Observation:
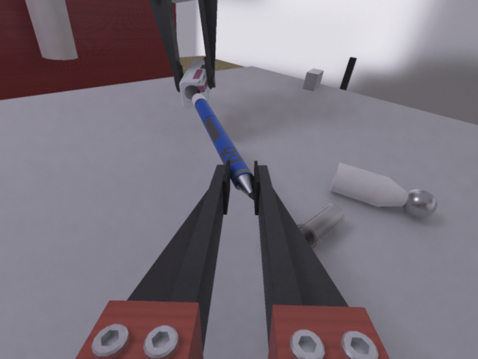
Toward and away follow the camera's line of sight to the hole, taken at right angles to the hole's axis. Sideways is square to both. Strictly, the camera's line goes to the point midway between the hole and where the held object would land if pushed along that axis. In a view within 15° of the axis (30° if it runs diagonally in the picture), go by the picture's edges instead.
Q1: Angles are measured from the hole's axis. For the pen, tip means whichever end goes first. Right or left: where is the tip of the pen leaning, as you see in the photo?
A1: left
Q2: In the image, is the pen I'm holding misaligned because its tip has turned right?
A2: No
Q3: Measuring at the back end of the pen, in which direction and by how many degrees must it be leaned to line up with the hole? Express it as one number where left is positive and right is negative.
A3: +17°
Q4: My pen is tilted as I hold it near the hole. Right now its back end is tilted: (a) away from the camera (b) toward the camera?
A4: b
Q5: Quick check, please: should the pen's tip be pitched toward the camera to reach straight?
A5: Yes
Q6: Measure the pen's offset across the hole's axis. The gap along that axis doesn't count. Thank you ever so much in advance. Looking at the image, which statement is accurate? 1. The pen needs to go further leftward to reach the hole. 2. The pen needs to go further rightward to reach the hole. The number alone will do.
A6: 1
